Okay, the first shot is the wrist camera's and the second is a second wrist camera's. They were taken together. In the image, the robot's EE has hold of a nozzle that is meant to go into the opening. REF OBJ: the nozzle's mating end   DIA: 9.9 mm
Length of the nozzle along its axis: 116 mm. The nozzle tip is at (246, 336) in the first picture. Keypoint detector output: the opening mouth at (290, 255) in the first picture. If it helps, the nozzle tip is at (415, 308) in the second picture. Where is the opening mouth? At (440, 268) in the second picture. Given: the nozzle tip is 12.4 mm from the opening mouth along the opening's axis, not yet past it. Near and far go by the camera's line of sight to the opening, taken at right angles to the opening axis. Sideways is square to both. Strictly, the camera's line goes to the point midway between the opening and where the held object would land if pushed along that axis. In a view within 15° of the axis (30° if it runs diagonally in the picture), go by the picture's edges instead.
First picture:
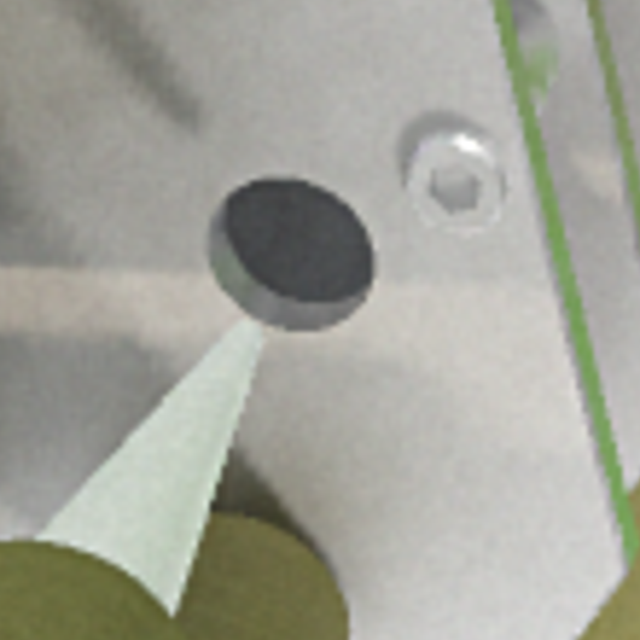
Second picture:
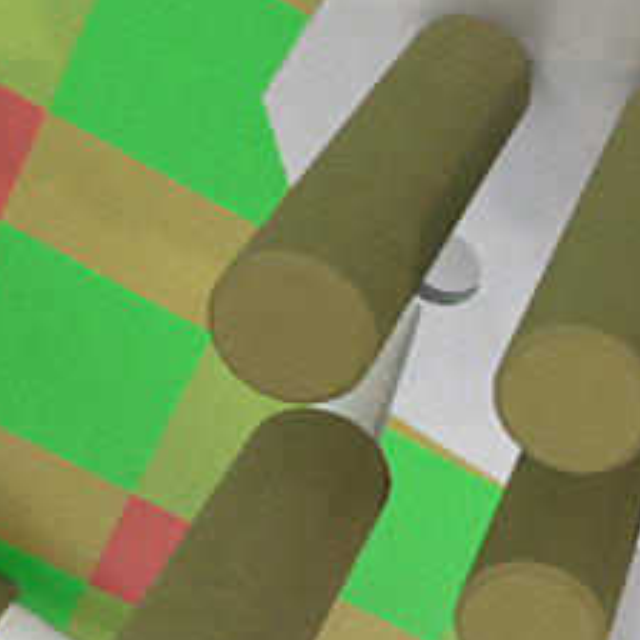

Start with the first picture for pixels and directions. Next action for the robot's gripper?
It's lined up and straight, so guide it straight in.
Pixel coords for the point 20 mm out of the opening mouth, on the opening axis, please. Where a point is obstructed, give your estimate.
(211, 389)
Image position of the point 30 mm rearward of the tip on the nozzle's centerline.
(113, 562)
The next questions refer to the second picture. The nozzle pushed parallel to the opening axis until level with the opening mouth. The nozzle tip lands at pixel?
(438, 268)
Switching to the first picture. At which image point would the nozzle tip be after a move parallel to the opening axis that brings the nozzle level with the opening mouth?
(294, 254)
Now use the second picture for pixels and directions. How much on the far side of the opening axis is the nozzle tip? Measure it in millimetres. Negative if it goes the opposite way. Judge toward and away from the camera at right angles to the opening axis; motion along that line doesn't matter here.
0.1
